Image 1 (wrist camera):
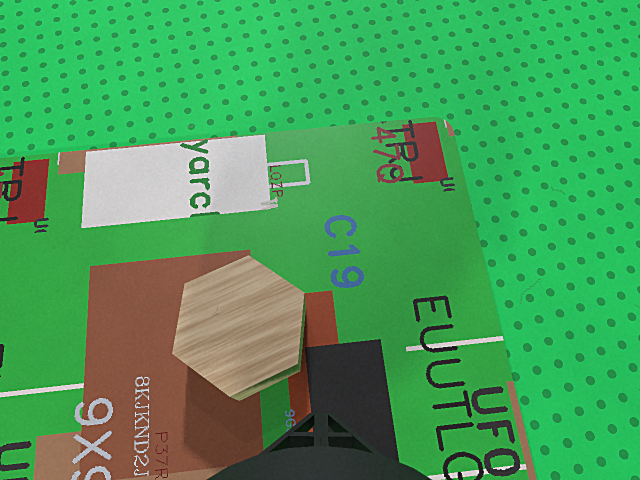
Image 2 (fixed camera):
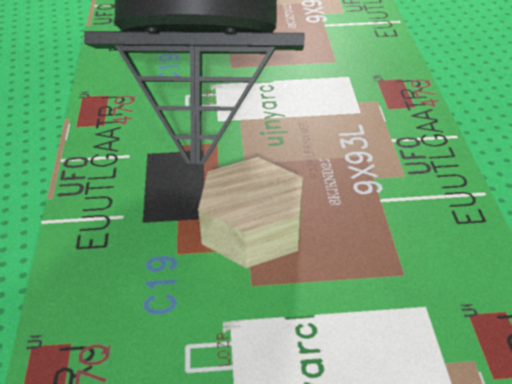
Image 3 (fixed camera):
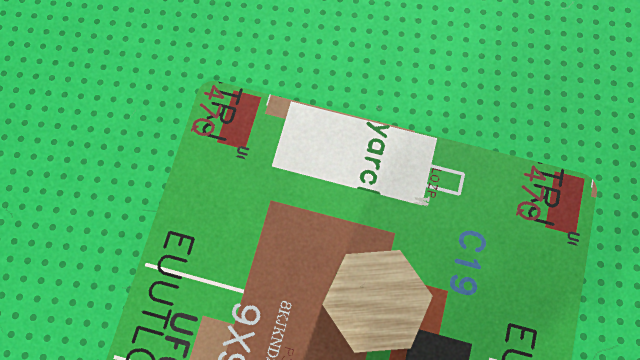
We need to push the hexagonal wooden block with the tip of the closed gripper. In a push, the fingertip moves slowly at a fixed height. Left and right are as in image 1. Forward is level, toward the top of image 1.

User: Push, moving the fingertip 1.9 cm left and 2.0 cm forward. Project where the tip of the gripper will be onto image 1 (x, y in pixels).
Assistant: [267, 356]

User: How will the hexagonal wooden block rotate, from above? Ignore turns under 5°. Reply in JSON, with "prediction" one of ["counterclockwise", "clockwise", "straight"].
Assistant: {"prediction": "straight"}
